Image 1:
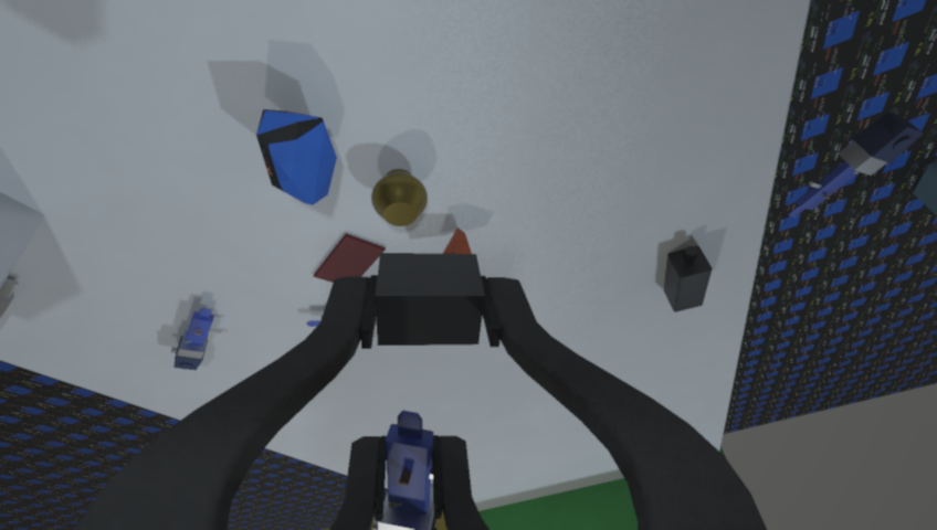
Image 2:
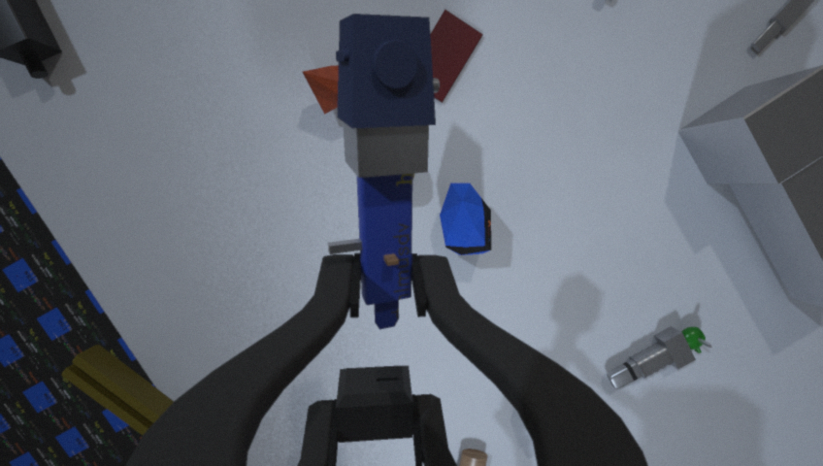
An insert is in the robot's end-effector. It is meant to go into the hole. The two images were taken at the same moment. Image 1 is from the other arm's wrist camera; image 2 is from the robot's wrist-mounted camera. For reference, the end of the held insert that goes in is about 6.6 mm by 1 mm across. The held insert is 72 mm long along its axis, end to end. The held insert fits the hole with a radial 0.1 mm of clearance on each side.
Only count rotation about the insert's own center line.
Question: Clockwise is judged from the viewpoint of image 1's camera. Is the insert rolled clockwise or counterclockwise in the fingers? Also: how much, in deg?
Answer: 14° clockwise
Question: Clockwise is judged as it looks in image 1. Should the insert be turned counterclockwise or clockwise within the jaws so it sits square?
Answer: Counterclockwise
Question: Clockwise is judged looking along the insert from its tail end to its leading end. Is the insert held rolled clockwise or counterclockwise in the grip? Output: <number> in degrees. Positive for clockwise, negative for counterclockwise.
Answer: -14
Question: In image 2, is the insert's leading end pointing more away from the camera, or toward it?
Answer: Away
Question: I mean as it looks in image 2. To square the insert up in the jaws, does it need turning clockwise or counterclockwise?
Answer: Clockwise
